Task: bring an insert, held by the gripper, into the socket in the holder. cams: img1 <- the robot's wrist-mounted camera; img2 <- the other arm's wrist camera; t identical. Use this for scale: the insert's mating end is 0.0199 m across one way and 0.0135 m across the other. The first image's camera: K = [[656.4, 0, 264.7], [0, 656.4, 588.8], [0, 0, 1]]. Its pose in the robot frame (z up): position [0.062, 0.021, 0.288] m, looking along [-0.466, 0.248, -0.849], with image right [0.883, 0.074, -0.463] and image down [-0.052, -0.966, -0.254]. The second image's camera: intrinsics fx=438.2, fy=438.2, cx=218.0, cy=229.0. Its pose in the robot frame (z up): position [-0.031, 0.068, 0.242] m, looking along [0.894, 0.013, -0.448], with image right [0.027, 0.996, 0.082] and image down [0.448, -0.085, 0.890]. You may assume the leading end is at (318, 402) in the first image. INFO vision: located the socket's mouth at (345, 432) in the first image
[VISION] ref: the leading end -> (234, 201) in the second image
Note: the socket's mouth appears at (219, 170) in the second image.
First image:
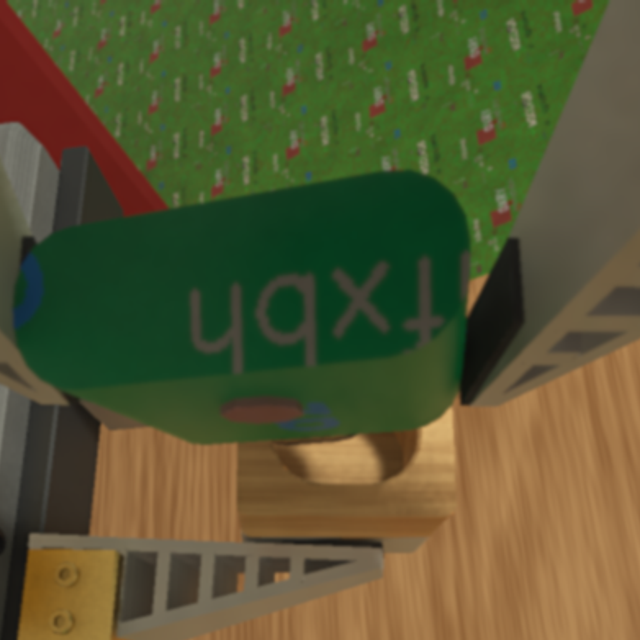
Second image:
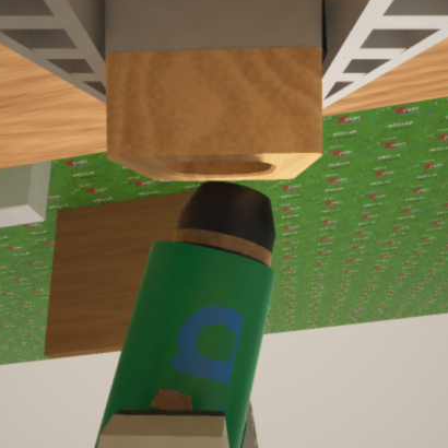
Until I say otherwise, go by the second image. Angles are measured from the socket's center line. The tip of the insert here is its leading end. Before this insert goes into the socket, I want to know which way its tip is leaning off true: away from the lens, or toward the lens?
Away from the lens
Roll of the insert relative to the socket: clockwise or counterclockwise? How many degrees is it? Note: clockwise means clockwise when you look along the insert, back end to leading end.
0°
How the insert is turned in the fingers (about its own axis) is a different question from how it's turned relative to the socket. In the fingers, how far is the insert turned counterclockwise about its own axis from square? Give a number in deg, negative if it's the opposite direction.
+2
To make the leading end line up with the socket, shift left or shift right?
left
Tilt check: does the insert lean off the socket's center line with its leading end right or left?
right
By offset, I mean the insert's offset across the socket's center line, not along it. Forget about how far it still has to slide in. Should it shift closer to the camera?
No
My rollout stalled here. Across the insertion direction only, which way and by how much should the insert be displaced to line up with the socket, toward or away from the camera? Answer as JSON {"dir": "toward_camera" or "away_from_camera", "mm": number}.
{"dir": "away_from_camera", "mm": 5}
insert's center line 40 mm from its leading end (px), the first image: (233, 304)
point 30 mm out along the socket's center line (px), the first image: (377, 318)
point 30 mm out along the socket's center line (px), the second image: (221, 359)
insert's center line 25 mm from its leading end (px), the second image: (193, 374)
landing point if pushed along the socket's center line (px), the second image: (234, 166)
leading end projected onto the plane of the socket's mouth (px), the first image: (316, 417)
